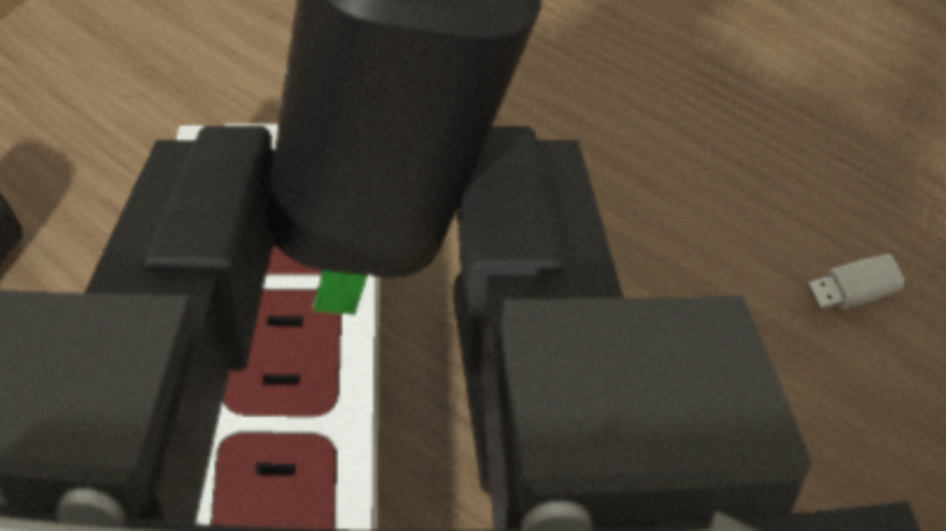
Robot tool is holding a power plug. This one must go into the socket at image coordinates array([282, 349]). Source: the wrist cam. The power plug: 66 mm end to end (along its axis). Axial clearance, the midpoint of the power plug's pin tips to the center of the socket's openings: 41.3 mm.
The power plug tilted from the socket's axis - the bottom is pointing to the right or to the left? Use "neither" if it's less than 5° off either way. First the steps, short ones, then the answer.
Bottom at (336, 273)
50 mm back along its center line: (398, 43)
If it were straight, that would be at (305, 38)
The difference has a component of 90.1 px to the right
At about 9.09 px/mm, that's 90.1 / 9.09 = 9.9 mm
Its upper end leans asin(9.9 / 50) = 11° that way, so its bottom points to the left
Answer: Left

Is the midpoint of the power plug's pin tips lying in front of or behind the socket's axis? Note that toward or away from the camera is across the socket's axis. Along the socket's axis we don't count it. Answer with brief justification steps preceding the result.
Bottom at (336, 273), socket at (282, 349)
Gap along the axis ≈ 41.3 mm
Pushed straight in, it lands at (352, 384)
Its miss has a component of 48.1 px toward the viewer
Scale that way ≈ 4.7 px/mm
Offset = 48.1 / 4.7 = 10.2 mm
Answer: In front

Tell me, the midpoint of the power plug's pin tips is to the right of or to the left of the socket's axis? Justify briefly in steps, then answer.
Bottom at (336, 273), socket at (282, 349)
Gap along the axis ≈ 41.3 mm
Pushed straight in, it lands at (352, 384)
Its miss has a component of 60.7 px to the right
Scale that way ≈ 5.23 px/mm
Offset = 60.7 / 5.23 = 11.6 mm
Answer: Right

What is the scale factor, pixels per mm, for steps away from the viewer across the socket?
4.6

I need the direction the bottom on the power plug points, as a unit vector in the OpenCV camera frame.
[-0.20, 0.59, 0.78]

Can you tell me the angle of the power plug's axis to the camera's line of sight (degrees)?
31°

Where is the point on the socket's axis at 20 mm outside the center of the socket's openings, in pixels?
(269, 299)
